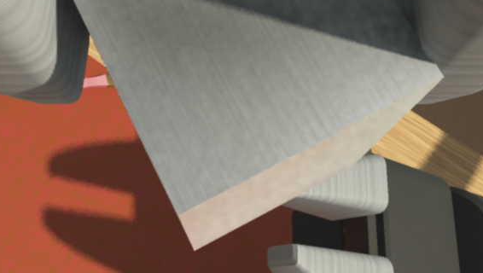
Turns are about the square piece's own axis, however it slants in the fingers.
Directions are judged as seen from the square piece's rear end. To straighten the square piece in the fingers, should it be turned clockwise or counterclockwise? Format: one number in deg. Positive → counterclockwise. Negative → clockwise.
-28
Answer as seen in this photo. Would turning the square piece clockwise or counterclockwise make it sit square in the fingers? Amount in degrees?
28 degrees clockwise
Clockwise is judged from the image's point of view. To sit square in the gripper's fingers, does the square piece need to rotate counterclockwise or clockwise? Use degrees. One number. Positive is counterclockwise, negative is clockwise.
-28
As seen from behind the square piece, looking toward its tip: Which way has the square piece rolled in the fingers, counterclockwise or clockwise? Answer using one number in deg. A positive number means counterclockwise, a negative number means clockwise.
28
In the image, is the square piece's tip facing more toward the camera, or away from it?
Away
